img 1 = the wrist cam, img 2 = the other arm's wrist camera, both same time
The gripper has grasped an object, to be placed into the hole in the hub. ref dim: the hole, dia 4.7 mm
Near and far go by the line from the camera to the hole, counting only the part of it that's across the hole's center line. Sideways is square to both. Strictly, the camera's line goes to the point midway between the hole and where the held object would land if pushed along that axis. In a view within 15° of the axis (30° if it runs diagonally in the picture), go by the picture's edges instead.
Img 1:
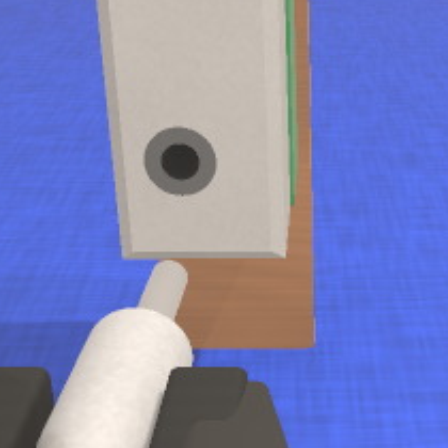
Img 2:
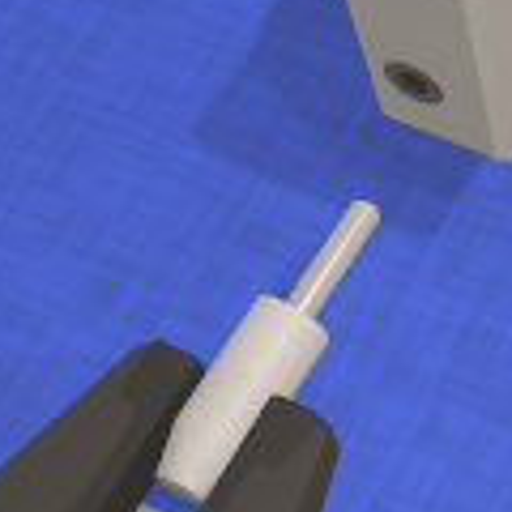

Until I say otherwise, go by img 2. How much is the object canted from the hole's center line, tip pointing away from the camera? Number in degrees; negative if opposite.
-0.9
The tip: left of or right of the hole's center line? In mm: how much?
right, 3.5 mm
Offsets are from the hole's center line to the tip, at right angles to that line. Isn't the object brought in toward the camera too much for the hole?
No
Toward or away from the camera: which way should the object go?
Toward the camera
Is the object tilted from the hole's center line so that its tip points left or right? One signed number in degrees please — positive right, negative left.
1.8
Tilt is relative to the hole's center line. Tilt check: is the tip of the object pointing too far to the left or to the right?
right
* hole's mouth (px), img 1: x=180, y=161
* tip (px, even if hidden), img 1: x=170, y=274
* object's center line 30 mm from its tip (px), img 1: x=112, y=424
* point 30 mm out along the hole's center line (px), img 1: x=141, y=268
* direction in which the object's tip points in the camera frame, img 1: [0.02, -0.43, 0.90]
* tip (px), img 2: x=369, y=206
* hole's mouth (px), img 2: x=413, y=83
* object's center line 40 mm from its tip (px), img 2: x=193, y=470
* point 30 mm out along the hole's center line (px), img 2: x=294, y=272
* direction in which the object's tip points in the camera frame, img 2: [0.44, -0.79, 0.43]
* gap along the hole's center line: 14.9 mm
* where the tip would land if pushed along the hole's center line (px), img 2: x=424, y=116
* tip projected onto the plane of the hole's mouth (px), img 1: x=186, y=221
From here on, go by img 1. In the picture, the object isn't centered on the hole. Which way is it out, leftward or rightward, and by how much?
Rightward, 3.1 mm
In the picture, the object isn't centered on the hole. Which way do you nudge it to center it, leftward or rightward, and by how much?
Leftward, 3.1 mm
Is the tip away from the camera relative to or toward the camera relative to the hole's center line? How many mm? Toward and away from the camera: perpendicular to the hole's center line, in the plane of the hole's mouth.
away, 7.3 mm
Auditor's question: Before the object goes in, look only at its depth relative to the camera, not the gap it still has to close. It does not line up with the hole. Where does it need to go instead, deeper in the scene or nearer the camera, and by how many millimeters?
Nearer the camera, 7.3 mm
